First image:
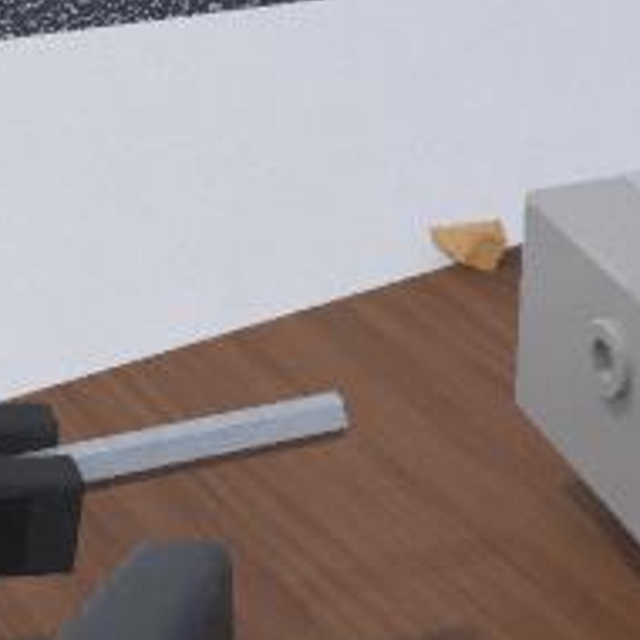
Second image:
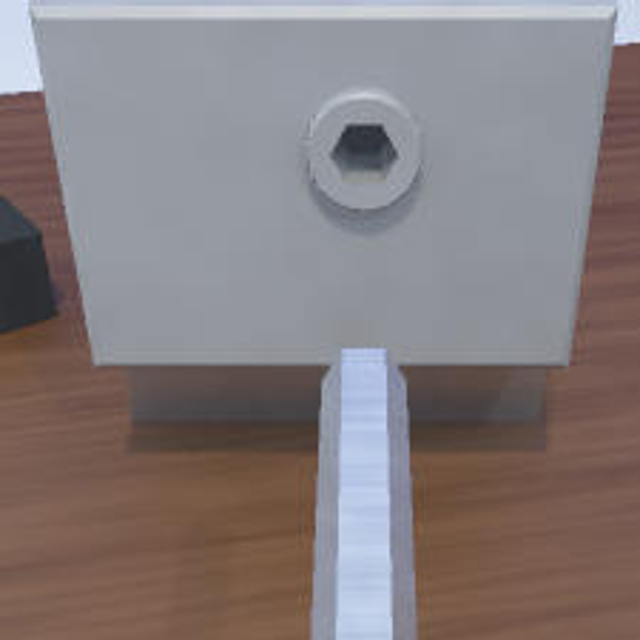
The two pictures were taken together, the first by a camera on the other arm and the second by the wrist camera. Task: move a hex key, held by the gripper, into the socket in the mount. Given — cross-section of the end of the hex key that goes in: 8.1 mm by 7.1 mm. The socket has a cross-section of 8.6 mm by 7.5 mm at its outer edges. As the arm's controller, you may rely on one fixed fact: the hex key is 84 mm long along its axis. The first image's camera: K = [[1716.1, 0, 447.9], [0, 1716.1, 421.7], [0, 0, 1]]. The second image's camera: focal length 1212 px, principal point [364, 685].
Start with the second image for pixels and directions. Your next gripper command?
It's lined up and straight, so guide it straight in.

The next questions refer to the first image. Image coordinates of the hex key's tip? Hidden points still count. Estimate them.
[341, 414]

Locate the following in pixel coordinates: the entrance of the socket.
[602, 360]

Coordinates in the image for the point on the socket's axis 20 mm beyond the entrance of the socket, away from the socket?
[501, 381]

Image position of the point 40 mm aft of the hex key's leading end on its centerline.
[109, 462]

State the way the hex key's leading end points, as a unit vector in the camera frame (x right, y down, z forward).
[0.92, -0.19, 0.35]

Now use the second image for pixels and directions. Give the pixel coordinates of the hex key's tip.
[364, 378]

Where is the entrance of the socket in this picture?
[364, 155]

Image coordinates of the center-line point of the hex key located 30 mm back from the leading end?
[364, 586]

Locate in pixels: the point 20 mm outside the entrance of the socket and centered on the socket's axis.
[364, 231]

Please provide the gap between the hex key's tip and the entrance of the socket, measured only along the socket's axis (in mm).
50 mm

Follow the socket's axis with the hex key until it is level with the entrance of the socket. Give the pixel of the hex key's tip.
[363, 156]

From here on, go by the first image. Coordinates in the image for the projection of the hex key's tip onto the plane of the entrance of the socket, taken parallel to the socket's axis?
[602, 360]

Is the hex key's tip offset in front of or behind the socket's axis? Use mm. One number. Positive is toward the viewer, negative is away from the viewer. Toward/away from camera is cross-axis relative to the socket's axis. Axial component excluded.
0
